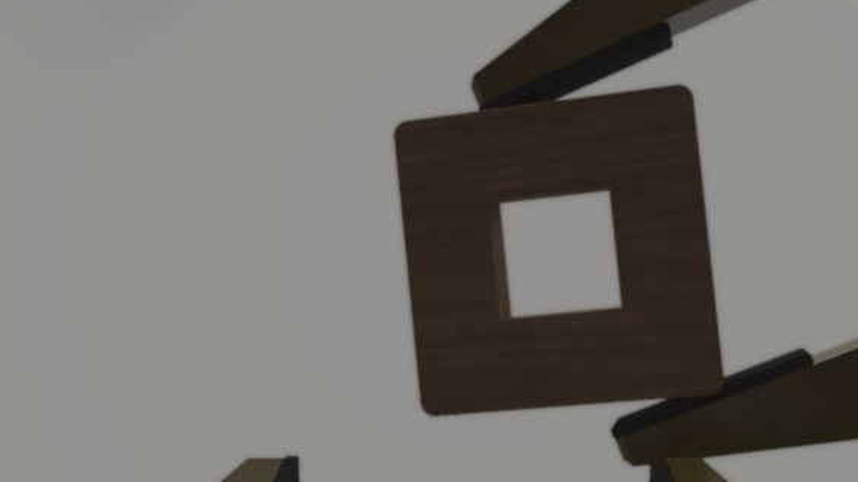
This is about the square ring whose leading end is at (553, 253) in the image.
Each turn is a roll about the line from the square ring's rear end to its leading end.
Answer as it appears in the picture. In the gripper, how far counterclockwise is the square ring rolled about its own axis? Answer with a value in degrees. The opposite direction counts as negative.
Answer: -17

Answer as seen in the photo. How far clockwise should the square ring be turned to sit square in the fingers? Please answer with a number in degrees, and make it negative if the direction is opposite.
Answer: -17

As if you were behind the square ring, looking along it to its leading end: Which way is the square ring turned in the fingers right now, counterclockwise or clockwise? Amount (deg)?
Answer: Counterclockwise, 17 deg
